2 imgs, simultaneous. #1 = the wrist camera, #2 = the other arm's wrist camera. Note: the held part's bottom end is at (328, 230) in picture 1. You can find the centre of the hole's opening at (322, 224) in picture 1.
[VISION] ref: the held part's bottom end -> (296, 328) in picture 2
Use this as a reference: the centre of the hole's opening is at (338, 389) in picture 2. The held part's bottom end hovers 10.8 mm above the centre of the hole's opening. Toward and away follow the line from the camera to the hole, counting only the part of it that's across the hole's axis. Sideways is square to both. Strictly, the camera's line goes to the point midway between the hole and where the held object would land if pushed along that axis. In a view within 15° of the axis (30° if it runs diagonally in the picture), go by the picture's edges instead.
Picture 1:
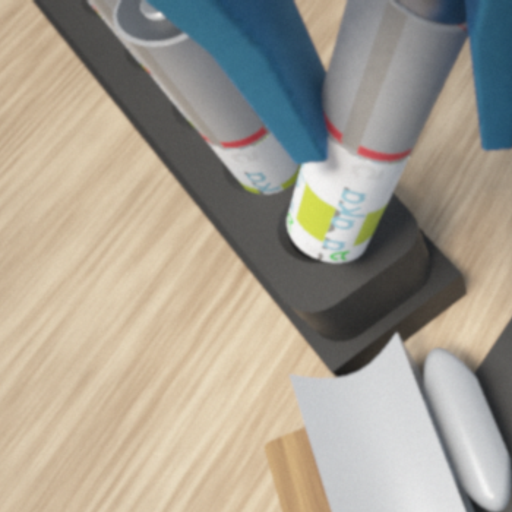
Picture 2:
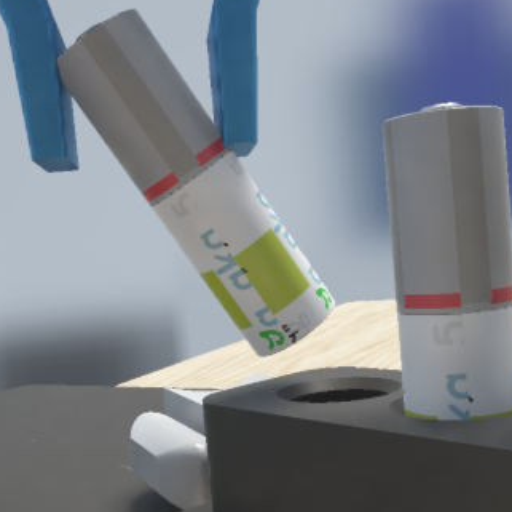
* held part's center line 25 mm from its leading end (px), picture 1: (355, 160)
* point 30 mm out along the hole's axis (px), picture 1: (271, 147)
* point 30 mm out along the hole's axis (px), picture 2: (324, 225)
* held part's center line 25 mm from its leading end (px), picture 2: (222, 222)
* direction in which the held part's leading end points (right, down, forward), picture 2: [0.57, 0.80, 0.19]
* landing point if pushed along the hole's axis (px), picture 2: (301, 384)
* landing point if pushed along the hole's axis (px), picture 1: (343, 252)

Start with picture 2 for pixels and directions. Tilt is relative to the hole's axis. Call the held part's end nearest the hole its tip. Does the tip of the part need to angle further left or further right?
Further left

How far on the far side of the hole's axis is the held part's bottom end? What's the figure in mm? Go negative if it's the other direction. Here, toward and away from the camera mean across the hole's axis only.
+7.9

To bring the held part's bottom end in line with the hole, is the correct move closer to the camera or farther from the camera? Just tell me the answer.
closer

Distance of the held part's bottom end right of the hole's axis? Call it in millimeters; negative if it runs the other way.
-6.9

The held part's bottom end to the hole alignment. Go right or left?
right

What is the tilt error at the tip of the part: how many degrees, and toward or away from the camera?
12° away from the camera

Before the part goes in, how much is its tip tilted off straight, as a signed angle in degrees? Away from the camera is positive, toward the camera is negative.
+12°
